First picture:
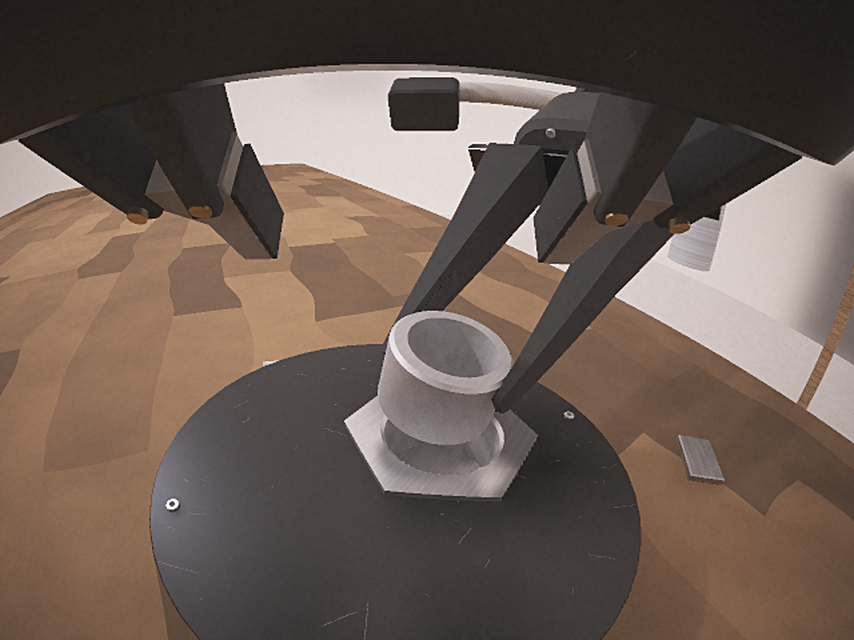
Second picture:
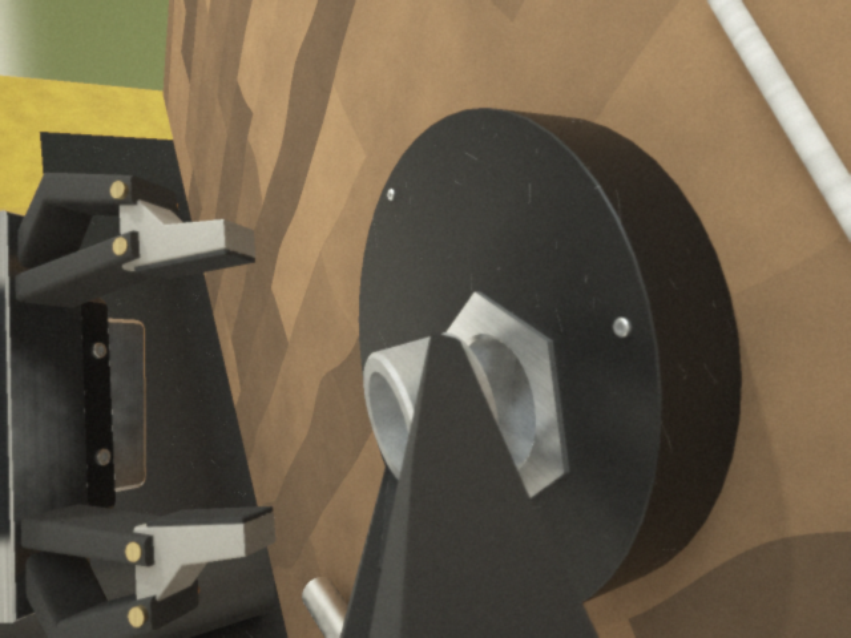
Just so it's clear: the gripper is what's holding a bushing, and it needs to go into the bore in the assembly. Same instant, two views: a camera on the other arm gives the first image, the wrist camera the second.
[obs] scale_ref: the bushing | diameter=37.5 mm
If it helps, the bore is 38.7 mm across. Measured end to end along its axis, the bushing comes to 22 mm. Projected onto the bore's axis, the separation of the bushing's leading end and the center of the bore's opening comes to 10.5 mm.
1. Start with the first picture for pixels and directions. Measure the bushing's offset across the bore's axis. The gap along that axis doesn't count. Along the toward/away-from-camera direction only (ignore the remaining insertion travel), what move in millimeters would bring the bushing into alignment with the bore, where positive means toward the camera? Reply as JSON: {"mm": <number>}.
{"mm": 2.3}
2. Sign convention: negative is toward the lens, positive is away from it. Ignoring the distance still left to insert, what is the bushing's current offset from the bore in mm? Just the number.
2.3
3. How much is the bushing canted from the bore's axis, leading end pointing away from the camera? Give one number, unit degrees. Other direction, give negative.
7
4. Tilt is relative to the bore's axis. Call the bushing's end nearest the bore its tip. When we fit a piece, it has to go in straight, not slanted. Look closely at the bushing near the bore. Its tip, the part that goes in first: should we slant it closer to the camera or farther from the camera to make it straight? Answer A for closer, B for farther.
A
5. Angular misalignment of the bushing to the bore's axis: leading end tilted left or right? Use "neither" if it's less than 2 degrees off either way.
Left
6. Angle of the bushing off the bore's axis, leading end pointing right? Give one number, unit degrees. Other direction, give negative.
-9
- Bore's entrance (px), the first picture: (442, 429)
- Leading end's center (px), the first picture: (435, 399)
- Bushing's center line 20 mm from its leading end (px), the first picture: (451, 351)
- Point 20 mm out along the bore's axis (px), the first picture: (450, 380)
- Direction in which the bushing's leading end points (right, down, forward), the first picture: [-0.23, 0.79, 0.56]
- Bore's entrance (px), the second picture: (488, 404)
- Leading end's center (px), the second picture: (462, 397)
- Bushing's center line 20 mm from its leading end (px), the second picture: (396, 419)
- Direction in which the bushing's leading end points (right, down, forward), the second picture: [0.89, -0.24, 0.38]
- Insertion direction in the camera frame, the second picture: [0.86, -0.08, 0.50]
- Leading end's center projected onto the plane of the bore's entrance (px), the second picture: (492, 392)
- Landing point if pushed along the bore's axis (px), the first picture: (432, 424)
